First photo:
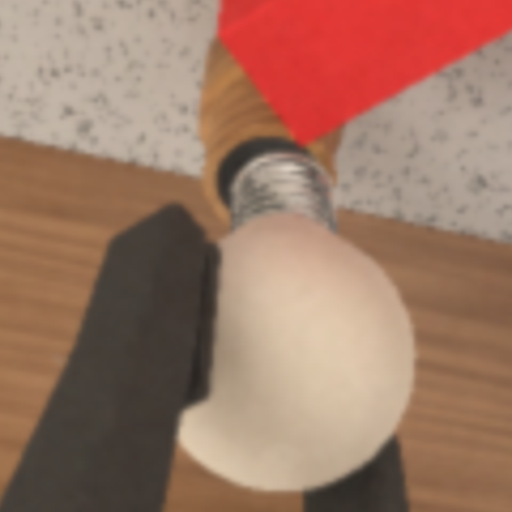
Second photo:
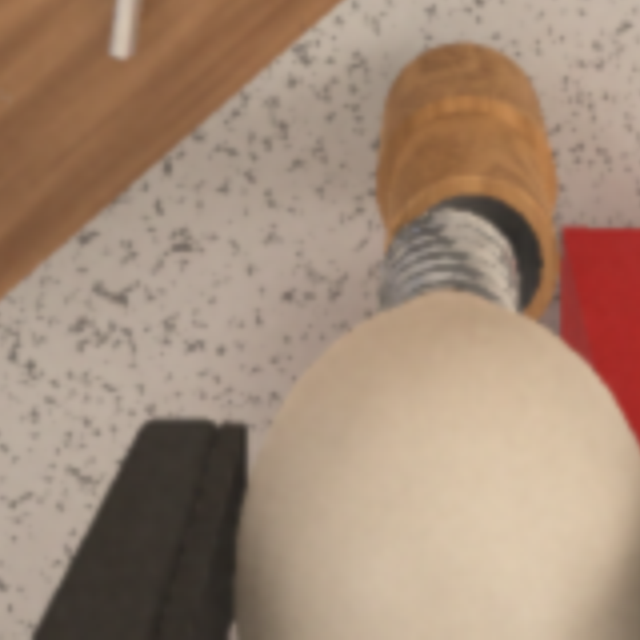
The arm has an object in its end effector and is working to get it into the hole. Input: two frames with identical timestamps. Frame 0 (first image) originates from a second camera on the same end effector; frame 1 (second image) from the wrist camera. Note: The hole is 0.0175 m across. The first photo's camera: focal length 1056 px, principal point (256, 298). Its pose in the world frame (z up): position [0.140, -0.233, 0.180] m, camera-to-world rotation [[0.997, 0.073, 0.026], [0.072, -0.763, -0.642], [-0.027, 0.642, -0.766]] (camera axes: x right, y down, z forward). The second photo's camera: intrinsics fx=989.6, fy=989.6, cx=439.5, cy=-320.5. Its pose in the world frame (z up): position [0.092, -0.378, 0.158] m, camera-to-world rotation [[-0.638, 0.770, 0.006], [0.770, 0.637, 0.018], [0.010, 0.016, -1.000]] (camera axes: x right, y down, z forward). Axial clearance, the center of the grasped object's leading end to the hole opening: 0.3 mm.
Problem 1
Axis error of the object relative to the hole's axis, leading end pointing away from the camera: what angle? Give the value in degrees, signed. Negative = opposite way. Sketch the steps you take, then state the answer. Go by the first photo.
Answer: Leading end at (284, 193)
50 mm back along its center line: (281, 423)
If it were straight, that would be at (281, 418)
The difference has a component of 4.9 px away from the camera
At about 5.5 px/mm, that's 4.9 / 5.5 = 0.9 mm
Its back end leans asin(0.9 / 50) = 1° that way, so its leading end points toward the camera
So: -1

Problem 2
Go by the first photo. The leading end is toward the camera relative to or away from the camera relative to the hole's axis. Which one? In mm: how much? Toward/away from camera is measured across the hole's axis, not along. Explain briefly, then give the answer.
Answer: The first photo: leading end at (284, 193), hole at (269, 182)
The second photo: leading end at (448, 273), hole at (471, 264)
Let g be the gap along the axis, d the offset away from the first photo's camera, and s the offset to the right in the first photo
s ≈ 2.4 mm
In the first photo it looks 1.6 mm out along the axis: 0.55 g + 0.83 d - 0.01 s = 1.6
In the second photo it looks 0.8 mm out along the axis: 0.52 g - 0.54 d + 0.66 s = 0.8
Solving: g = 0.3 mm, d = 1.8 mm
So: Away, 1.8 mm

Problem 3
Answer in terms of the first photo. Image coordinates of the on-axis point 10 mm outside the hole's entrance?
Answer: (268, 219)

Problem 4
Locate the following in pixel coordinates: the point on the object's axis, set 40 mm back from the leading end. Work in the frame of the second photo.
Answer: (450, 570)

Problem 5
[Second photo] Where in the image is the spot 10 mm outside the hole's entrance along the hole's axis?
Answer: (475, 318)

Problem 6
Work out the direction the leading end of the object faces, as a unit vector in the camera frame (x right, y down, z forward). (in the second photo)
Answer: [0.00, 0.00, 1.00]

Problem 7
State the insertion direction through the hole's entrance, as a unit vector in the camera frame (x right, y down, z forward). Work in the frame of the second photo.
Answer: [-0.01, -0.02, 1.00]

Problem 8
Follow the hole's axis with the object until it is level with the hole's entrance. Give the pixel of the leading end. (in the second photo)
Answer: (448, 271)

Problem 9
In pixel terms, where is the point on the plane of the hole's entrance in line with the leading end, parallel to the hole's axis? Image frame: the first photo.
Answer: (284, 192)
